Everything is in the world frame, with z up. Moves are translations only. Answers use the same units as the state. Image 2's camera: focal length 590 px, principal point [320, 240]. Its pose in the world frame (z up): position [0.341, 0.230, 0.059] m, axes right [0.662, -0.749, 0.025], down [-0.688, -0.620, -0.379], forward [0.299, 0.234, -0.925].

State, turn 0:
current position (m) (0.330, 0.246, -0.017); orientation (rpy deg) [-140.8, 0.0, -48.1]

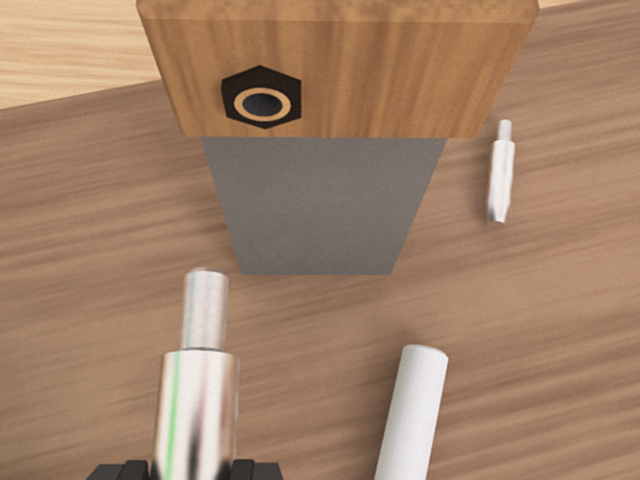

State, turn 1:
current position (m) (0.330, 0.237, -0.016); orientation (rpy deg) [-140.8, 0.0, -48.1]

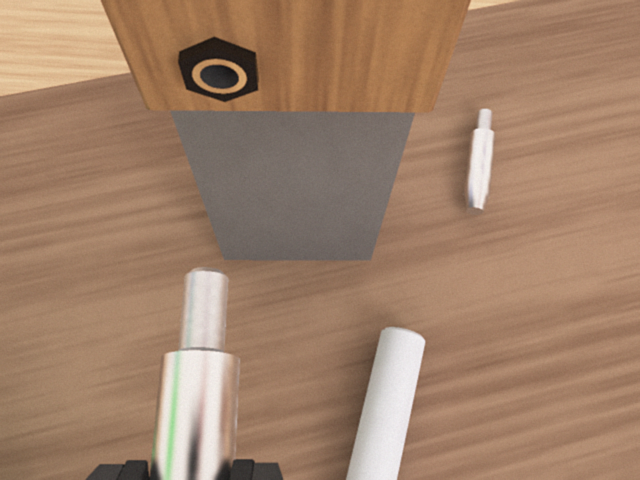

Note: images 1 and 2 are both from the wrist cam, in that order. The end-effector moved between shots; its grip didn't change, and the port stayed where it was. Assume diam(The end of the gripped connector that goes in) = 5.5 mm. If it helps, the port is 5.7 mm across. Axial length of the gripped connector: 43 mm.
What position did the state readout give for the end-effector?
(0.330, 0.237, -0.016)
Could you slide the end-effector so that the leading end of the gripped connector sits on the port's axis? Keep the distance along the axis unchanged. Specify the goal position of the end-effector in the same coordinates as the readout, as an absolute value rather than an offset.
(0.330, 0.237, -0.016)
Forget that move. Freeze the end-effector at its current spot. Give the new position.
(0.330, 0.237, -0.016)
